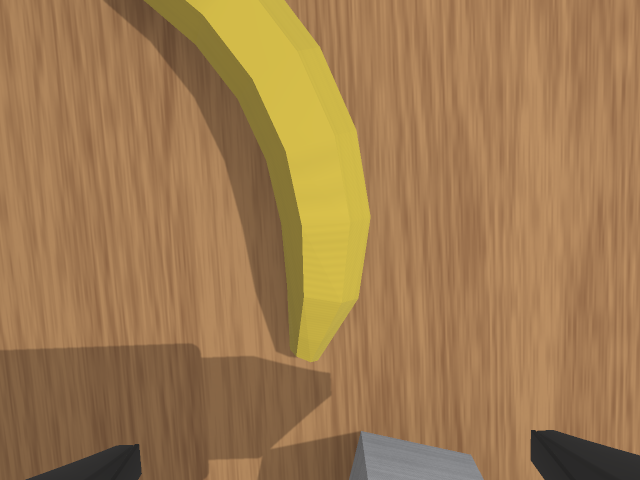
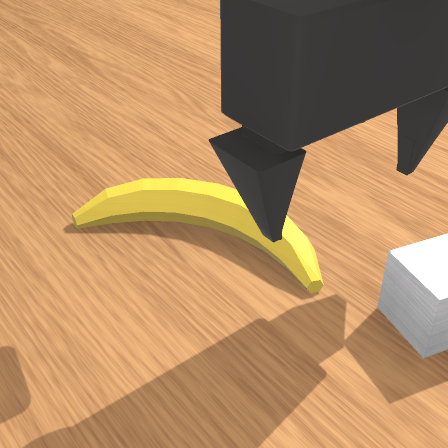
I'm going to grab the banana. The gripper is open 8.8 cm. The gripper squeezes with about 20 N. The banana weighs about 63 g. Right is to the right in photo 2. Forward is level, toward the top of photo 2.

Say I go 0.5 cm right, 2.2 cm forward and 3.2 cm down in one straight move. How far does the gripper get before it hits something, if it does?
All the way
